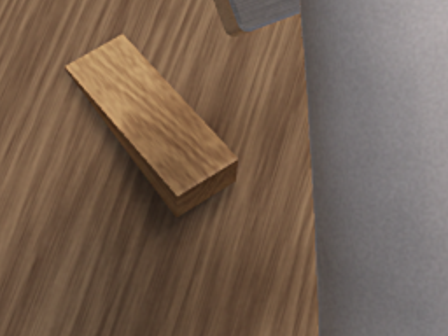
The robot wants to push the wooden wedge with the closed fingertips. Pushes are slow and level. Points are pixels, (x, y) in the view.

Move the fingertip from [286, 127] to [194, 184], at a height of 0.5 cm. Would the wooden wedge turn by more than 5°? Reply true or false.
true
